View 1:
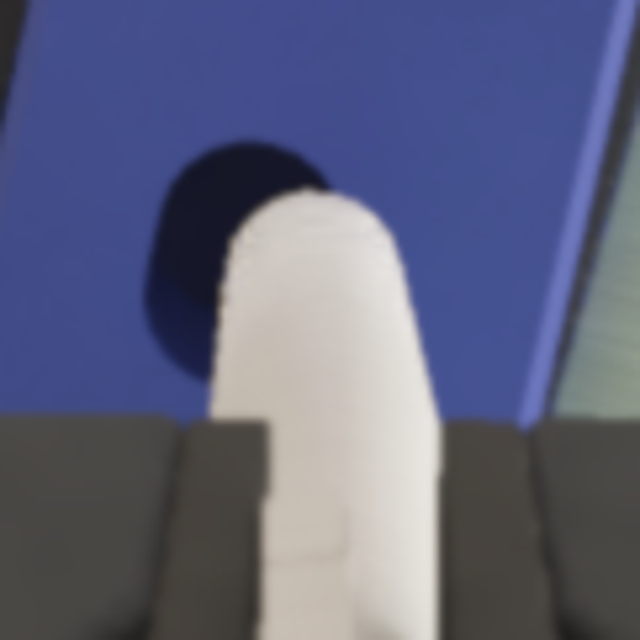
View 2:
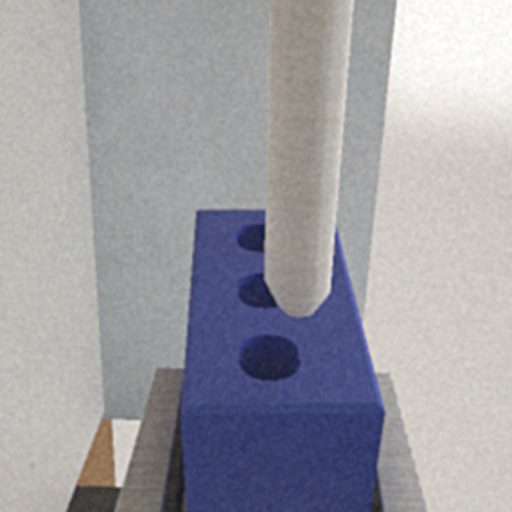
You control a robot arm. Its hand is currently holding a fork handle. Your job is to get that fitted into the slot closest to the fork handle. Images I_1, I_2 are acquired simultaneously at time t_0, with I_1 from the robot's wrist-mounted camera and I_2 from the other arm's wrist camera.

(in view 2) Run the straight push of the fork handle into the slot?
Not yet. Twist the fork handle 21° clockwise, as seen from its tail end. Move the fork handle 4.1 mm to the left. Then guide it straight in.
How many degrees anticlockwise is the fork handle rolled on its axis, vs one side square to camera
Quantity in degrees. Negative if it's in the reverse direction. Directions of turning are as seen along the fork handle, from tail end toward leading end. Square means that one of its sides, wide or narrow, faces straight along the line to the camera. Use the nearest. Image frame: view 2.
26
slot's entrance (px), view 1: (242, 265)
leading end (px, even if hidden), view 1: (317, 304)
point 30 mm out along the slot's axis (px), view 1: (237, 331)
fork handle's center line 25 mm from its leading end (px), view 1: (321, 365)
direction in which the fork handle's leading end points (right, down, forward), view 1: [0.01, -0.12, 0.99]
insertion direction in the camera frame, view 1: [0.01, -0.12, 0.99]
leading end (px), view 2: (295, 304)
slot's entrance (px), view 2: (269, 356)
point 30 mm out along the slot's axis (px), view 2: (273, 189)
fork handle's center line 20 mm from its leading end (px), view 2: (301, 187)
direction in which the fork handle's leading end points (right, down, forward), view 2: [-0.02, 0.79, 0.61]
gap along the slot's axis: 10.3 mm
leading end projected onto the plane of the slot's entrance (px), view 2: (293, 356)
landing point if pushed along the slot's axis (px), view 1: (315, 282)
